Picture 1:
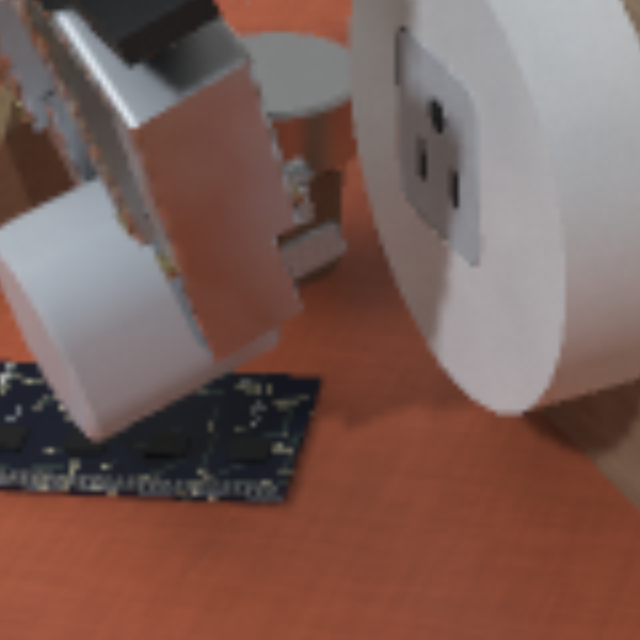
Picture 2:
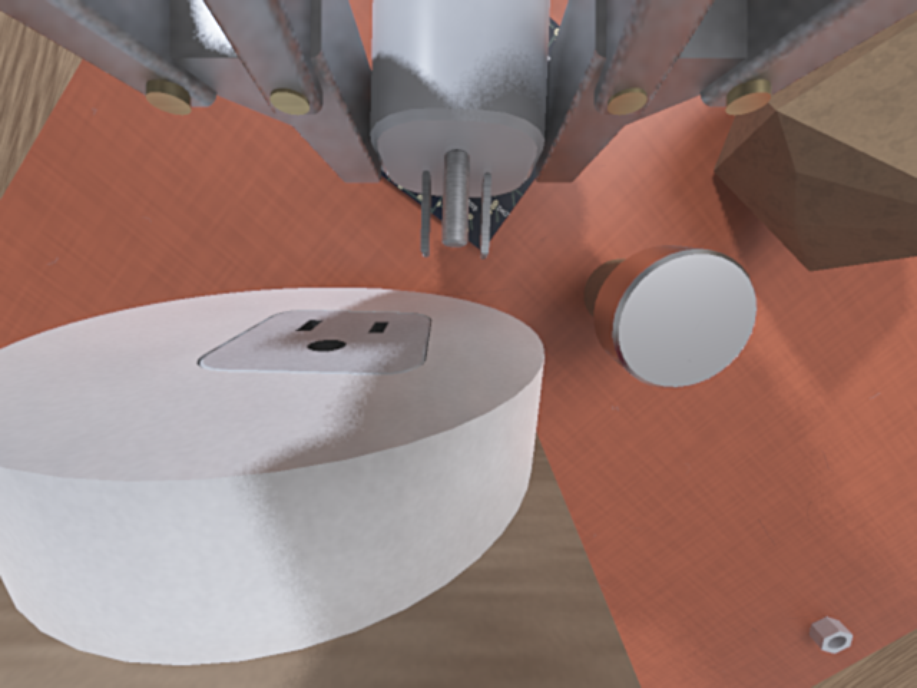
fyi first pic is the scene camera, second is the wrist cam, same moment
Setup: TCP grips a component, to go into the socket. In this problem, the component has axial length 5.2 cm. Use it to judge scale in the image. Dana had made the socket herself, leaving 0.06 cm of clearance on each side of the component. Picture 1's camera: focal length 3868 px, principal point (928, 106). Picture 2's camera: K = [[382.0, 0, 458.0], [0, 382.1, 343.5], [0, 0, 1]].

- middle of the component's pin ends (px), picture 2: (454, 251)
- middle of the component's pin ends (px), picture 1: (316, 195)
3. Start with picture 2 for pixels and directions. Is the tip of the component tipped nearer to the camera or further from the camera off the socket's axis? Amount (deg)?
nearer, 16 deg
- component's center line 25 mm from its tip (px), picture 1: (184, 264)
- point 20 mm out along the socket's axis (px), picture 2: (328, 212)
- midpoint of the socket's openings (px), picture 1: (437, 146)
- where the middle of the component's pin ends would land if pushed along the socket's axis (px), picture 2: (452, 315)
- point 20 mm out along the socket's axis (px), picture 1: (325, 174)
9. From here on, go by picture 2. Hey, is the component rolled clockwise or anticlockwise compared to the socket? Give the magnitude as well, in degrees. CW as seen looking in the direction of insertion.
clockwise, 2 deg
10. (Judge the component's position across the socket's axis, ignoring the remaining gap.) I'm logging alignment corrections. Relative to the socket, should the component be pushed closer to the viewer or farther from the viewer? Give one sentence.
It should be pushed closer to the viewer.
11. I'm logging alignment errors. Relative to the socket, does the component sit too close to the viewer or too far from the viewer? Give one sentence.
It sits too far from the viewer.
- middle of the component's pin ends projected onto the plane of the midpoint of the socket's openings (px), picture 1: (389, 177)
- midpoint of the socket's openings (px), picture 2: (337, 334)
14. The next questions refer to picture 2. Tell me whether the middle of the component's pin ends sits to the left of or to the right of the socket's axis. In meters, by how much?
right, 0.0218 m
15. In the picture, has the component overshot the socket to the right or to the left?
It has overshot to the right.
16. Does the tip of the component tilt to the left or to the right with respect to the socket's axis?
left
